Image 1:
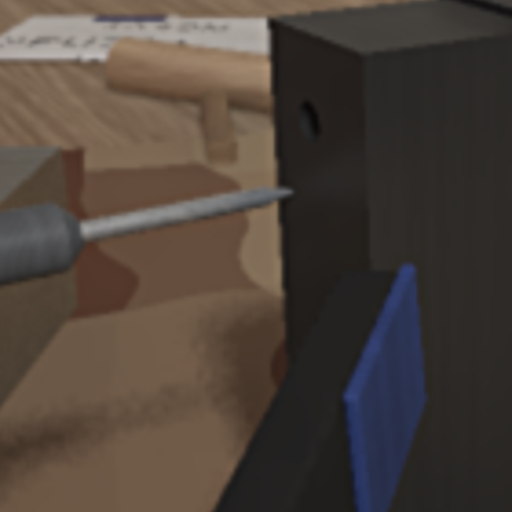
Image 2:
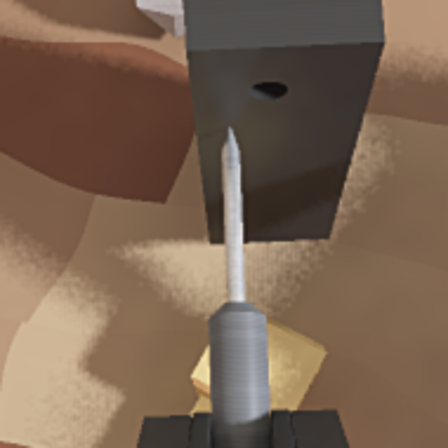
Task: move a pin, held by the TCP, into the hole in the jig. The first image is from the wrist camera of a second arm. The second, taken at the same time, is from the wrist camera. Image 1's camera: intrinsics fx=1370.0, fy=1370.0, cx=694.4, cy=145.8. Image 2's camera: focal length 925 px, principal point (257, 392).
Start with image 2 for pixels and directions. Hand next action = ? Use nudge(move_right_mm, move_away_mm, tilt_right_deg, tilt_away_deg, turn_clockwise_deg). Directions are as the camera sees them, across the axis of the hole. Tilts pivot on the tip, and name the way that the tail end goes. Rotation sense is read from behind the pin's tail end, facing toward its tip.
nudge(4.4, -8.0, 1, 0, 0)
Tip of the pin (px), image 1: (292, 191)
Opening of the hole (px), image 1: (309, 122)
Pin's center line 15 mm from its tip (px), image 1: (141, 221)
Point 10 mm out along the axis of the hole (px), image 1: (208, 139)
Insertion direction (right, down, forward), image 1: [0.75, -0.17, 0.65]
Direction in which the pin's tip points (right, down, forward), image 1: [0.76, -0.17, 0.63]
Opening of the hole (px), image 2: (268, 91)
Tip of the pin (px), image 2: (229, 128)
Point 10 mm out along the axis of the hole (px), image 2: (273, 181)
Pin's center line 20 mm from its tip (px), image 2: (236, 298)
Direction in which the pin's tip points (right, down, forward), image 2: [-0.04, -0.99, 0.15]
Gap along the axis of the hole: 0 mm
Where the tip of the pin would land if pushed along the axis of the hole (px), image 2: (229, 126)
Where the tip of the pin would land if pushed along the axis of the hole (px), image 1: (293, 190)
